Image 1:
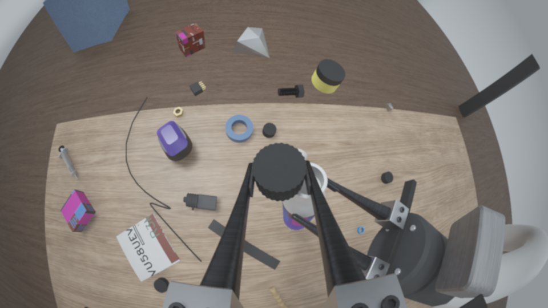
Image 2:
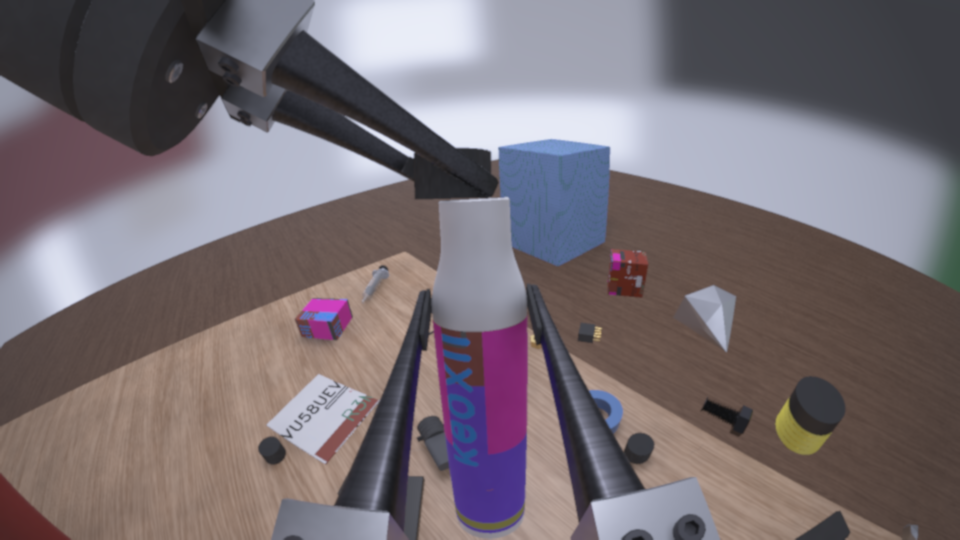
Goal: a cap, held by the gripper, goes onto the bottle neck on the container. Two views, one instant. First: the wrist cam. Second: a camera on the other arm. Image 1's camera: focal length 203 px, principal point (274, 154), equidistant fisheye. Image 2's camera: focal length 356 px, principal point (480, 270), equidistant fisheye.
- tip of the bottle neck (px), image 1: (308, 179)
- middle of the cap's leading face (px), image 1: (279, 178)
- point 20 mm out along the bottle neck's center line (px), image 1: (313, 162)
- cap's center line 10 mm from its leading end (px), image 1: (279, 169)
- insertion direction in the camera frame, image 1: [0.05, 0.46, 0.89]
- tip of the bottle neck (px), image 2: (473, 199)
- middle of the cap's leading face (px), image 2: (453, 198)
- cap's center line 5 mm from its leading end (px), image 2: (452, 181)
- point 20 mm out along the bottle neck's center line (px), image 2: (470, 126)
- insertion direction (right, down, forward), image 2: [0.05, 0.98, 0.21]
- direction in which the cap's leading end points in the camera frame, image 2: [0.02, 0.98, 0.21]
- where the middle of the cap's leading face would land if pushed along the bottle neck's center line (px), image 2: (453, 200)
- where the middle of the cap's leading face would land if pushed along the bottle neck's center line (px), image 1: (279, 178)

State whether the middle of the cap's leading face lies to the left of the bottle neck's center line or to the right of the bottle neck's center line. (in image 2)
left

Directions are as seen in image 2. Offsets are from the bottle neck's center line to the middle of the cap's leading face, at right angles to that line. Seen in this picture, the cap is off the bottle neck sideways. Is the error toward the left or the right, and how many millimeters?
Toward the left, 5.9 mm

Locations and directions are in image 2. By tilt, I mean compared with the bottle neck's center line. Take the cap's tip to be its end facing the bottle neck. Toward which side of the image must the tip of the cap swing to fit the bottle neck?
Right

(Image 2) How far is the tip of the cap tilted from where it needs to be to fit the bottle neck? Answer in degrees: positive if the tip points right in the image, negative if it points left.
-2°

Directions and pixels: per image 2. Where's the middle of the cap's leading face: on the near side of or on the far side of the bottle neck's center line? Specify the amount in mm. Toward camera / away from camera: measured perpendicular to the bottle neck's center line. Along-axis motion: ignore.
13.0 mm to the far side

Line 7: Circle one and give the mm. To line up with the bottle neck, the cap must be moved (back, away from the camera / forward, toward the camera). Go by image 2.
Forward, toward the camera, 13.0 mm

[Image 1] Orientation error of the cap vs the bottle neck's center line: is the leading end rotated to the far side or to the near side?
near side

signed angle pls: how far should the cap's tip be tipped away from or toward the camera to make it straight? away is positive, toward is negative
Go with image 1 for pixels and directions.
+2°
